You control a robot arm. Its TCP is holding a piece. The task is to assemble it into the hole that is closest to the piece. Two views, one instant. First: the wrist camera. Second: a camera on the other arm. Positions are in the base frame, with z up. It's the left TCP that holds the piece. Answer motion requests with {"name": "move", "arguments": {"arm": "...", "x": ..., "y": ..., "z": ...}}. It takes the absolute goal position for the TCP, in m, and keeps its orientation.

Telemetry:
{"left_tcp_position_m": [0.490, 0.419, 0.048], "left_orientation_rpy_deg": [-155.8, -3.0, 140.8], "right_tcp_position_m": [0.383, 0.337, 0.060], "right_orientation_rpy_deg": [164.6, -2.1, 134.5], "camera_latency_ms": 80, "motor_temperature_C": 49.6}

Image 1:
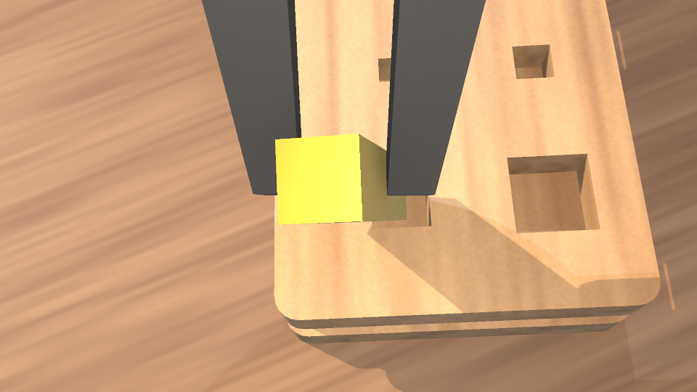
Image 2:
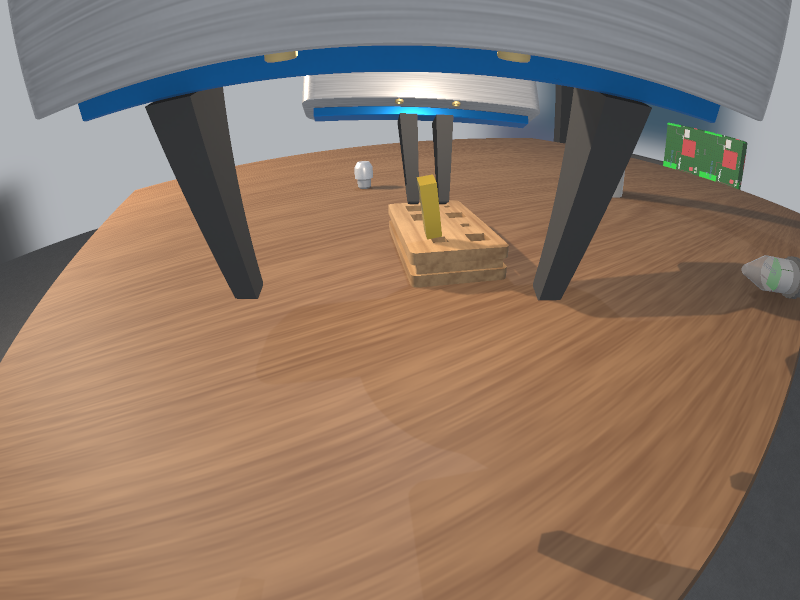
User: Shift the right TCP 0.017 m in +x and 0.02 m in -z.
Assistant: {"name": "move", "arguments": {"arm": "right", "x": 0.400, "y": 0.337, "z": 0.040}}
